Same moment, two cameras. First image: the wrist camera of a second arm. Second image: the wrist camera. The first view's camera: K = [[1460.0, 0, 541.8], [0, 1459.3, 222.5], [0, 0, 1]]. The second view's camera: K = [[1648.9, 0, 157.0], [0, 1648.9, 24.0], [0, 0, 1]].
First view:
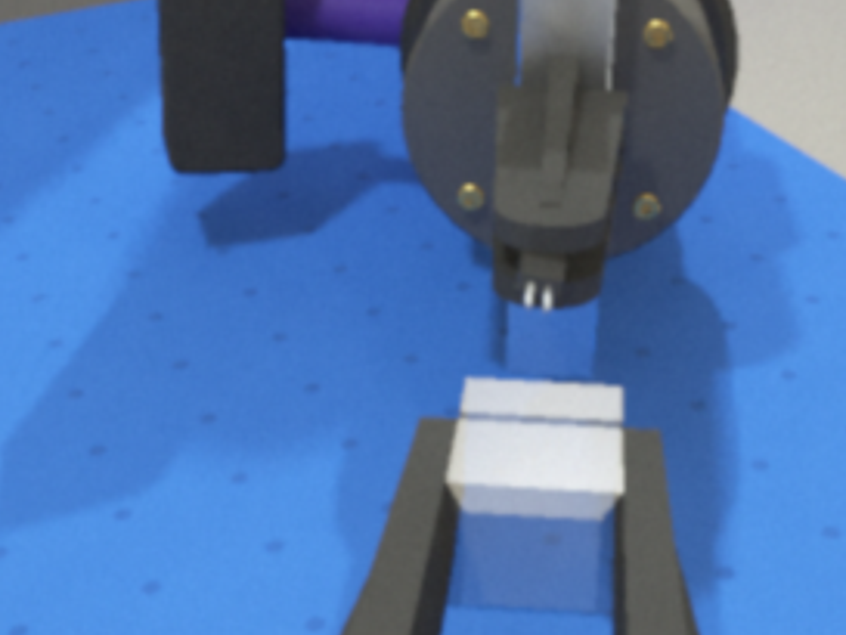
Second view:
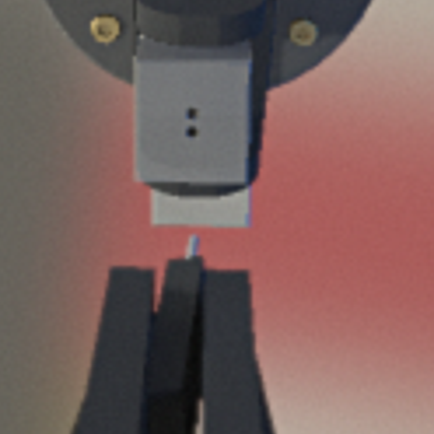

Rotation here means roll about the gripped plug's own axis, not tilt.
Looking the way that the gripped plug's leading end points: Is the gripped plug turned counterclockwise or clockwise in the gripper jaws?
Counterclockwise
